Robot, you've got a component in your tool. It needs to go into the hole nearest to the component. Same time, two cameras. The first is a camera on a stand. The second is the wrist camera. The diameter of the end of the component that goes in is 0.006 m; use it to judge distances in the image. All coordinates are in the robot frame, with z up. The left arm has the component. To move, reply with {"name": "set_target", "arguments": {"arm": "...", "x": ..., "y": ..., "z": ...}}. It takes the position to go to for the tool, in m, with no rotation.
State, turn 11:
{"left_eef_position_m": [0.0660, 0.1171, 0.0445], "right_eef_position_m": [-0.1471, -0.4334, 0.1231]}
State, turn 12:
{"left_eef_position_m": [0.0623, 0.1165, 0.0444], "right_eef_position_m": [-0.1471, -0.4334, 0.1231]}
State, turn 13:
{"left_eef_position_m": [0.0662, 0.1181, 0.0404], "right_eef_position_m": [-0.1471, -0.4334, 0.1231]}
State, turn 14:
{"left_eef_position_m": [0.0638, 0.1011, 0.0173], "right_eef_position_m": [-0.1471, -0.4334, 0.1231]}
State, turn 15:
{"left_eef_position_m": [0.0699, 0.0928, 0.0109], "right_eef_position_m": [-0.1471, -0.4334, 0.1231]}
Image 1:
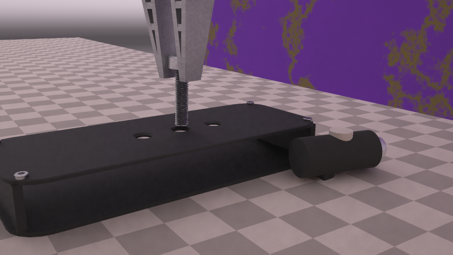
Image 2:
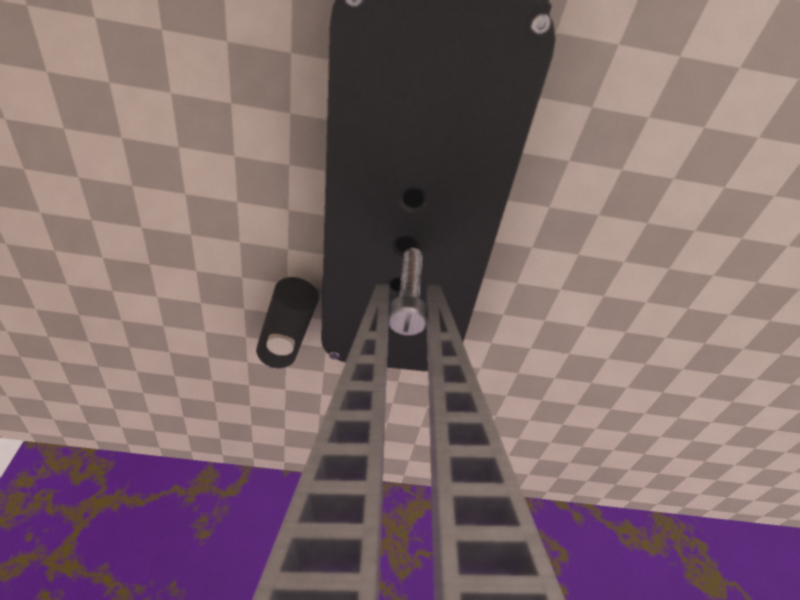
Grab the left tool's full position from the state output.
[0.0699, 0.0928, 0.0109]
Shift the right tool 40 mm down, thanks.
{"name": "set_target", "arguments": {"arm": "right", "x": -0.1471, "y": -0.4334, "z": 0.0831}}
